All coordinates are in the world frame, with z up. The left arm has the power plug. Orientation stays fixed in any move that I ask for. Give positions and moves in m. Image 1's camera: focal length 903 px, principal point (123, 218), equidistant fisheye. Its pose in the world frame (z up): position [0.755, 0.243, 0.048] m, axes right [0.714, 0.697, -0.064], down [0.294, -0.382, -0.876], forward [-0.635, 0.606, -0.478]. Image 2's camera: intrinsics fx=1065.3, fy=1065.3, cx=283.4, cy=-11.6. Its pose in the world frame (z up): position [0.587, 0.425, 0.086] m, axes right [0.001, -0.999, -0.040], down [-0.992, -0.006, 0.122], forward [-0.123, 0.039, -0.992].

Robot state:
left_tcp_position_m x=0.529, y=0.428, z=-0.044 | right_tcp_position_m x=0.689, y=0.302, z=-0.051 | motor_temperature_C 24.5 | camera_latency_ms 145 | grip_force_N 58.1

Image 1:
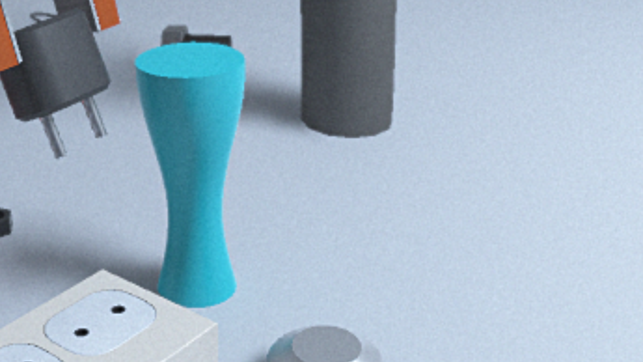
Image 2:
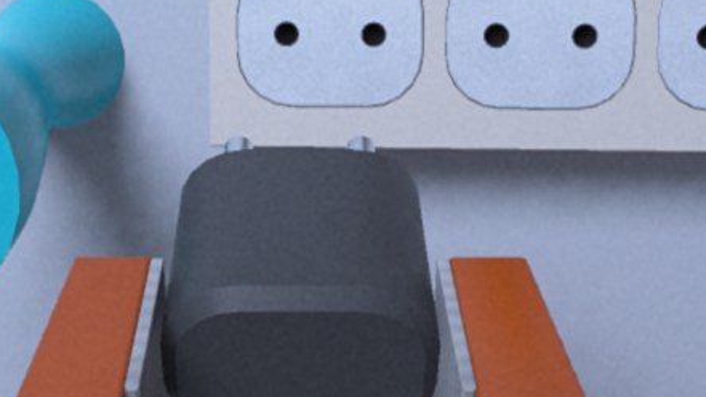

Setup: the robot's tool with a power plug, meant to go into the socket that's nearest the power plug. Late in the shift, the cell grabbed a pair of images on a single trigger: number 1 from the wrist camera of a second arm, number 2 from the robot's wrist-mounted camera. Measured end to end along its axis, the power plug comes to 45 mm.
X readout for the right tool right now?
0.689
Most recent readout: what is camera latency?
145 ms
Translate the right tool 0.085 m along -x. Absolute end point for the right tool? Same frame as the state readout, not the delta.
x=0.604, y=0.302, z=-0.051
